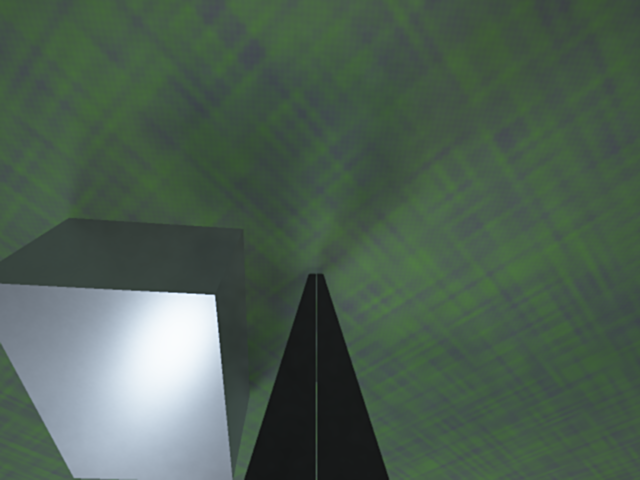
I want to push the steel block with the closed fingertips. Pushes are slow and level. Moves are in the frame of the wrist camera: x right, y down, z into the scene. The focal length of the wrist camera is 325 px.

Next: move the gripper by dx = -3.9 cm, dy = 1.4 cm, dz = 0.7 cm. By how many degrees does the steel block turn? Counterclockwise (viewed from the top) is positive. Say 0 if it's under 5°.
0

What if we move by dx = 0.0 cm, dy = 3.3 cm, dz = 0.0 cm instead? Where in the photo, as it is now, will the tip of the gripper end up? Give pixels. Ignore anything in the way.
(316, 381)
